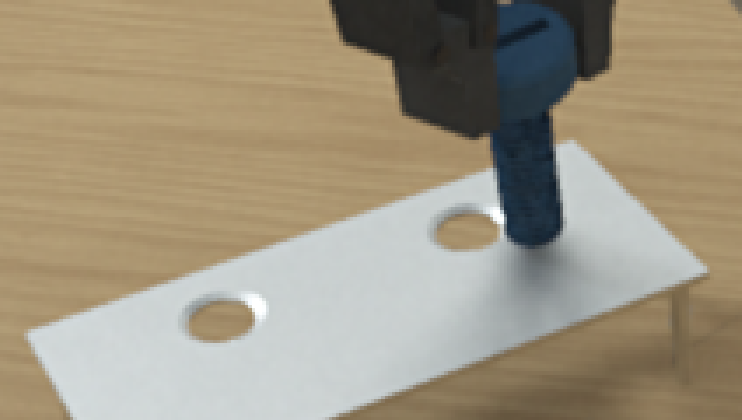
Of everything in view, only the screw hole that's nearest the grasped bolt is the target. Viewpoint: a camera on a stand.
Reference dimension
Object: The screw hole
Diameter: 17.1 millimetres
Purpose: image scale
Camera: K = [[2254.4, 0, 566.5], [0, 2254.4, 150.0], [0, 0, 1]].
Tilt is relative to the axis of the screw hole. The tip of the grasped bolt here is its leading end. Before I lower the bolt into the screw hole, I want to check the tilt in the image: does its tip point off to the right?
Yes
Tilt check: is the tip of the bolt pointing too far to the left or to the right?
right
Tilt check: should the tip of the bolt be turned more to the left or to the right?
left
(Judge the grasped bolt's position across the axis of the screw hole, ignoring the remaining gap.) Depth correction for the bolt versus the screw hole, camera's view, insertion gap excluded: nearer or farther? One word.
farther
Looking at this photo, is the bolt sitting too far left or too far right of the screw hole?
It's sitting too far right.
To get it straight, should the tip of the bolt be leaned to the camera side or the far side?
Lean it 10.2° to the camera side.
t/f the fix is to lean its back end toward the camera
false
